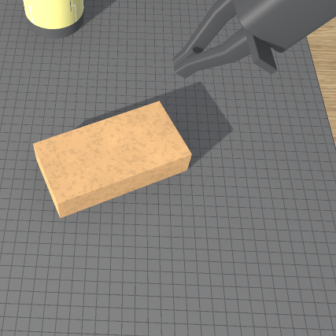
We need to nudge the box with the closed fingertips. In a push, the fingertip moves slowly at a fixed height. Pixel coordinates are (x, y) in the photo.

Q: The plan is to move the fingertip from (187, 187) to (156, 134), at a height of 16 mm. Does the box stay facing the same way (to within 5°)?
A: No.
